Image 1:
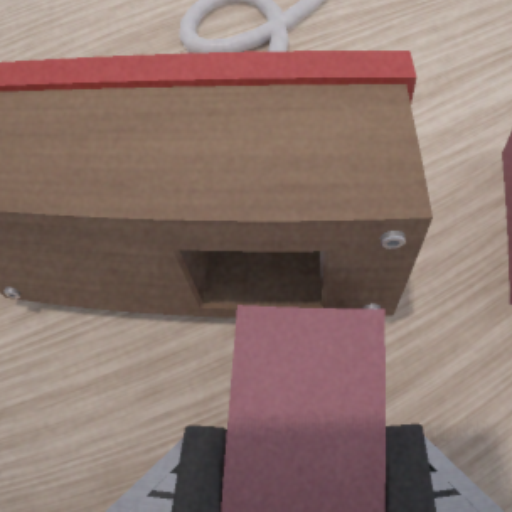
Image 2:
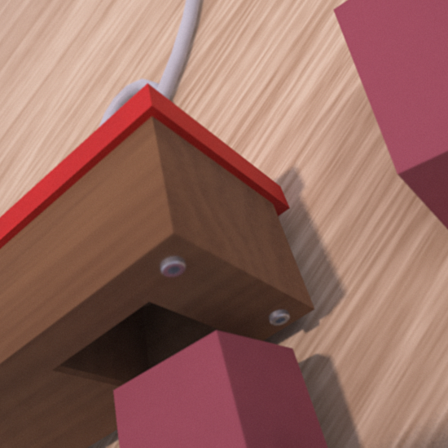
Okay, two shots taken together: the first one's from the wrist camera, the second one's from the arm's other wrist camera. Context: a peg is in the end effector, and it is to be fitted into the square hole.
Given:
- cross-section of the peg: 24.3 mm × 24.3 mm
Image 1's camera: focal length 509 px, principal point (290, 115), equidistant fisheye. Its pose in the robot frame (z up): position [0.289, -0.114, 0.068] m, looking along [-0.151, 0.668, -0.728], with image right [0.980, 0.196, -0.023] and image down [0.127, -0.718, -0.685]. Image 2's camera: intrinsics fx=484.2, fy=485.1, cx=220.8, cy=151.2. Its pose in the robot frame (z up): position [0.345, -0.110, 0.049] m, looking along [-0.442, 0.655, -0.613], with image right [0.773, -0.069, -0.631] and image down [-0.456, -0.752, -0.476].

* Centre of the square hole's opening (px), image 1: (256, 284)
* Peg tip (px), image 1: (310, 324)
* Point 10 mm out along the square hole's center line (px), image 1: (254, 333)
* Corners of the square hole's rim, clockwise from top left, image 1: (178, 252), (325, 253), (321, 307), (202, 306)
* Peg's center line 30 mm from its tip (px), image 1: (304, 483)
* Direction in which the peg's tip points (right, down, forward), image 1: [0.04, -0.80, 0.60]
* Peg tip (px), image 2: (207, 368)
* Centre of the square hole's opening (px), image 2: (150, 353)
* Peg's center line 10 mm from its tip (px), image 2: (220, 426)
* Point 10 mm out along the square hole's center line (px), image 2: (156, 406)
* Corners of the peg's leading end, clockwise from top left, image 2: (113, 390), (216, 330), (292, 348), (200, 397)
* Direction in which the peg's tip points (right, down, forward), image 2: [-0.25, -0.72, 0.64]
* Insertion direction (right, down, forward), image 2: [-0.21, -0.65, 0.73]
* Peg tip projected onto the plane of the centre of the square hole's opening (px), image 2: (200, 334)
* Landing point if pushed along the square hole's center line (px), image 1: (309, 292)
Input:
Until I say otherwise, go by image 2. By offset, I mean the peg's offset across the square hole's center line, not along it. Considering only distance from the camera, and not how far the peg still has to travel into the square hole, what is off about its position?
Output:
It is too close to the camera
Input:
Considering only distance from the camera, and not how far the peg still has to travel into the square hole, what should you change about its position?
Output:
Move it farther from the camera
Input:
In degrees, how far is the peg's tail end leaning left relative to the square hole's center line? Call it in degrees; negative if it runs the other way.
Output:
-2
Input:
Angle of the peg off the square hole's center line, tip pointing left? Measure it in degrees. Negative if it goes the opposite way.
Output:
2
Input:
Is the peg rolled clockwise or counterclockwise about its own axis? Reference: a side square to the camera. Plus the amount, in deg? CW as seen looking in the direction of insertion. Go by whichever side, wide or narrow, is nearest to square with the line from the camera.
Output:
Counterclockwise, 36 deg
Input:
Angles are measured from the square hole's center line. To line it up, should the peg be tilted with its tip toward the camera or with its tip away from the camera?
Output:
Tilt it 6° with its tip away from the camera.
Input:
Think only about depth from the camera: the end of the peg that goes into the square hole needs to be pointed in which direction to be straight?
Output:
Away from the camera
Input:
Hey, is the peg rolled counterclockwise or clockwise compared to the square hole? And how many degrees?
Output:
0 deg
